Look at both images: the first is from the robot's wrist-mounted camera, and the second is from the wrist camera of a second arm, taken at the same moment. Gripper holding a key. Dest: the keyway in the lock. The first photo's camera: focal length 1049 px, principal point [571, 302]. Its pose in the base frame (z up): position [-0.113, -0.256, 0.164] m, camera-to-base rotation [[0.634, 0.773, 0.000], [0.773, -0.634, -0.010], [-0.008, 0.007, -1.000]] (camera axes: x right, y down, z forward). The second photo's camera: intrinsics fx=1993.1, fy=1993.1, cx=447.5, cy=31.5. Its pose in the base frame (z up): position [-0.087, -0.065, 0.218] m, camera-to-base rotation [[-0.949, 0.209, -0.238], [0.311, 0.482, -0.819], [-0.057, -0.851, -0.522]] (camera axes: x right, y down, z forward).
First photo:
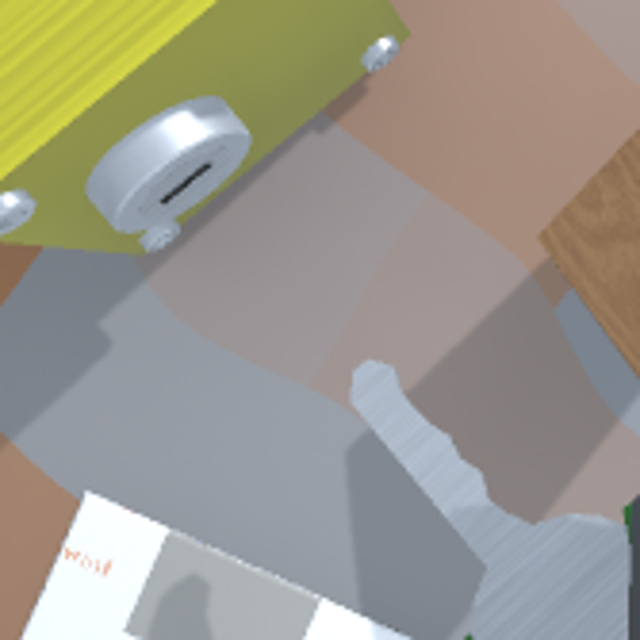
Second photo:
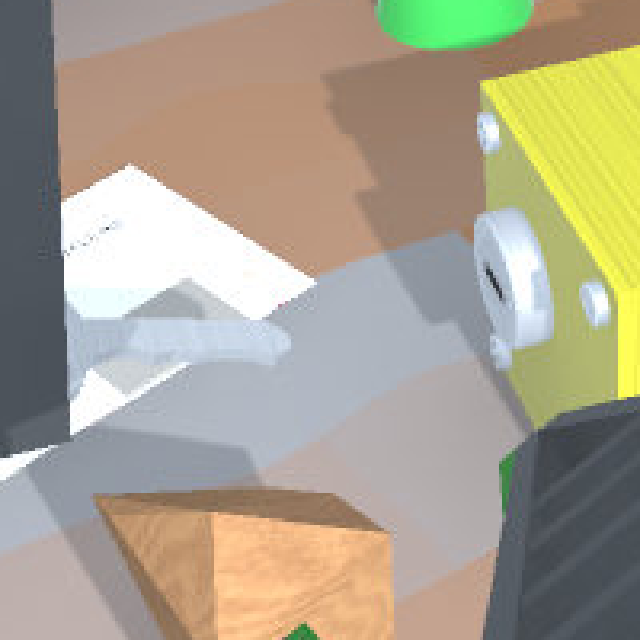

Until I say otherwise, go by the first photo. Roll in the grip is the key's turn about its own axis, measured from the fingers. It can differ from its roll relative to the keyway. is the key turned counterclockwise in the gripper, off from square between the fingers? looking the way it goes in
no

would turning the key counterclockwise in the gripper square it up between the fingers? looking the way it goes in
yes

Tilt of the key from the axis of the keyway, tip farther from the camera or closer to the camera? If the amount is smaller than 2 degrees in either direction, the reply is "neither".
Farther

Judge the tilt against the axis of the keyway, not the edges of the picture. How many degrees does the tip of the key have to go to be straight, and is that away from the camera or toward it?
22°, toward the camera

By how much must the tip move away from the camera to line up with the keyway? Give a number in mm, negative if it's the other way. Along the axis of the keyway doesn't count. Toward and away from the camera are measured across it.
0.9

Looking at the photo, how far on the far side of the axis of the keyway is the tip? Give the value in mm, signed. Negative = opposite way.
-0.9

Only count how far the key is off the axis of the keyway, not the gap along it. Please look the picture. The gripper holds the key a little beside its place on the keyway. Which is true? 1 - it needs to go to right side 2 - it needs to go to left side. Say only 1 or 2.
2

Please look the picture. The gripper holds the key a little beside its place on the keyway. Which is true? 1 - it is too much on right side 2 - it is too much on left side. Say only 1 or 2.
1
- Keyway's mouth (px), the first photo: [185, 183]
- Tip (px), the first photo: [363, 367]
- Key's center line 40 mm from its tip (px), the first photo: [571, 614]
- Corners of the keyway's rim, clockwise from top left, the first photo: [156, 202], [206, 161], [214, 164], [165, 204]
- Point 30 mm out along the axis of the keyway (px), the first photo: [337, 367]
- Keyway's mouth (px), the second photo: [494, 282]
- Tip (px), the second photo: [287, 345]
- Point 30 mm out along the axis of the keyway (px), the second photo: [297, 332]
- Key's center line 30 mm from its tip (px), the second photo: [84, 345]
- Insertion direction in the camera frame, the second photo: [0.95, -0.21, 0.24]
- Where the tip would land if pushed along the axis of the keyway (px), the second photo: [500, 291]
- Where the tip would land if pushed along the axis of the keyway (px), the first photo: [200, 169]

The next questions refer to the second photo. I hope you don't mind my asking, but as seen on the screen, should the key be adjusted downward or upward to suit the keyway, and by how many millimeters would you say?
Upward, 1.4 mm

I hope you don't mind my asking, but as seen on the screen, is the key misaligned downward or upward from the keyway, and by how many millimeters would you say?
Downward, 1.4 mm

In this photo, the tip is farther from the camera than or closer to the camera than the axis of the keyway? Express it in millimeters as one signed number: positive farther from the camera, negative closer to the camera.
-2.2

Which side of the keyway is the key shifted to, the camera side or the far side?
The camera side, 2.2 mm.
